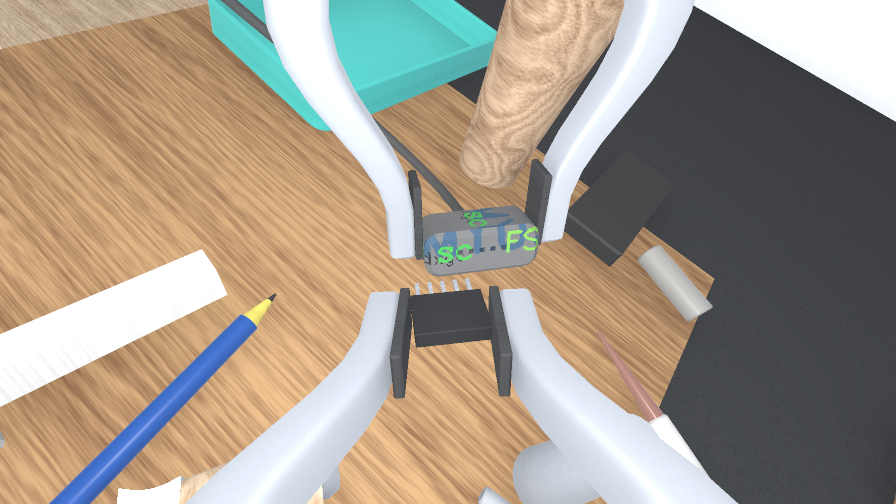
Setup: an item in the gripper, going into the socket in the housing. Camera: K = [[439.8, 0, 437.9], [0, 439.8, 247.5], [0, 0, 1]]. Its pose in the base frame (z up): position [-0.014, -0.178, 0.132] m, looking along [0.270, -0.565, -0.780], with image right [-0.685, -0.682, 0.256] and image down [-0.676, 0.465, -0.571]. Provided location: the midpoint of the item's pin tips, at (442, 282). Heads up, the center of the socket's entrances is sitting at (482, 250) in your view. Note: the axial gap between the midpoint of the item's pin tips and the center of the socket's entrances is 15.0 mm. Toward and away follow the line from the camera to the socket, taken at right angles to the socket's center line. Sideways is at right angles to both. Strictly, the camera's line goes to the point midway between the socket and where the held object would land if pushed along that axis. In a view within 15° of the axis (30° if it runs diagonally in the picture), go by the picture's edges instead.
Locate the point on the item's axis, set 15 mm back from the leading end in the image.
(450, 319)
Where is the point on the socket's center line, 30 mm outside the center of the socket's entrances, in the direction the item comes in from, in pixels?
(514, 307)
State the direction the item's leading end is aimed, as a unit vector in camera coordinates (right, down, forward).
[-0.13, -0.55, 0.83]
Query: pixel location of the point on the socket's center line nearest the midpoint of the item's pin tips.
(496, 275)
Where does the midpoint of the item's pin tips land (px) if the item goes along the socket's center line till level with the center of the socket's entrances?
(432, 255)
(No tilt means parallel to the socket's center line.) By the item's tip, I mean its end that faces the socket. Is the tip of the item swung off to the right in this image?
Yes.
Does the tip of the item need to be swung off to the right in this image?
No.
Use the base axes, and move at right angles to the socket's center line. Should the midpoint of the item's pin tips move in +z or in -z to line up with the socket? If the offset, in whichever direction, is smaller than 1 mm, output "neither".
+z
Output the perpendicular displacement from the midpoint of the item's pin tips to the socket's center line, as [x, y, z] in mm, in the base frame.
[-8.8, -12.7, 3.1]
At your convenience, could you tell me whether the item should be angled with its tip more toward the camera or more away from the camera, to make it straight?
Away
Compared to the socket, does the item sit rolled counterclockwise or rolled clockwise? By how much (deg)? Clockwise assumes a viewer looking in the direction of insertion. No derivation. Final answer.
0 deg
